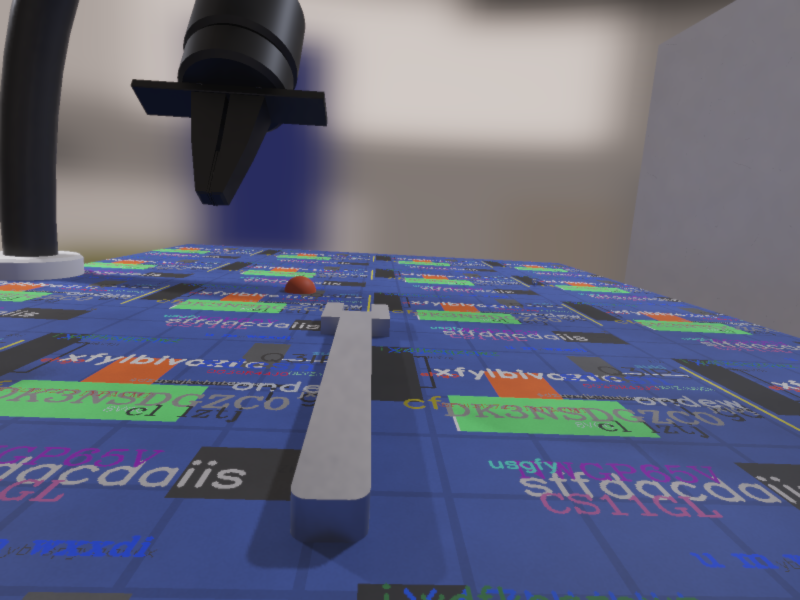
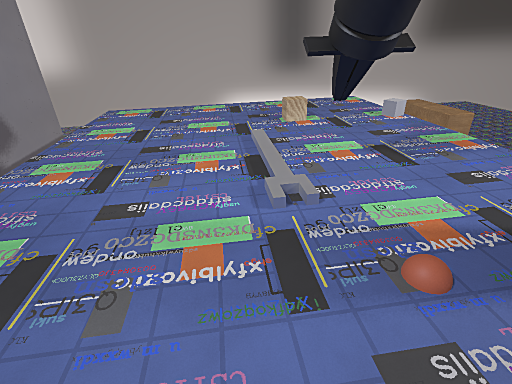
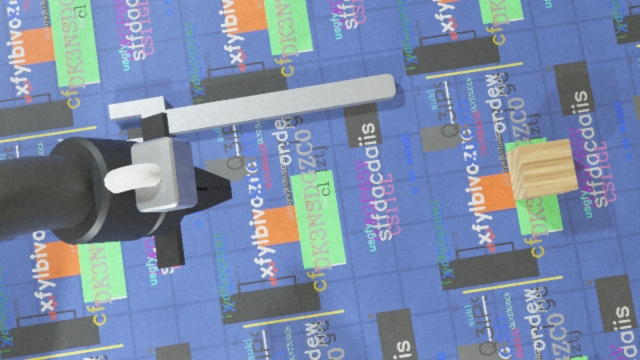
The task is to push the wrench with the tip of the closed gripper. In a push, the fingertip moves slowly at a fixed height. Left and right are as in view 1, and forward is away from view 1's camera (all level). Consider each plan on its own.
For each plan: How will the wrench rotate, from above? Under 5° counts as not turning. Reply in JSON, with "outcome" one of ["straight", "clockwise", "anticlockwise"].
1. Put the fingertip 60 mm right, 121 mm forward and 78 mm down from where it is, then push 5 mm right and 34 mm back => {"outcome": "straight"}
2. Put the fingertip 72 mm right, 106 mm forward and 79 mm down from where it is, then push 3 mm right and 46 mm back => {"outcome": "straight"}
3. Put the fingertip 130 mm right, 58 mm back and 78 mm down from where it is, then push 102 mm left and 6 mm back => {"outcome": "clockwise"}
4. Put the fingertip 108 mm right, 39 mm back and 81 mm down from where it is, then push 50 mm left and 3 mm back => {"outcome": "clockwise"}
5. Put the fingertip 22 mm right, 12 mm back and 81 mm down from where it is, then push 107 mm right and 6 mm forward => {"outcome": "clockwise"}
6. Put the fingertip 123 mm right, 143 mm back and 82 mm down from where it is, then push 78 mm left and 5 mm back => {"outcome": "clockwise"}
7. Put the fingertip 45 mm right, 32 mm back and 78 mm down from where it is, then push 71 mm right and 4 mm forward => {"outcome": "anticlockwise"}
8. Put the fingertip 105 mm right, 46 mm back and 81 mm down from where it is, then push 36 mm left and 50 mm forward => {"outcome": "straight"}
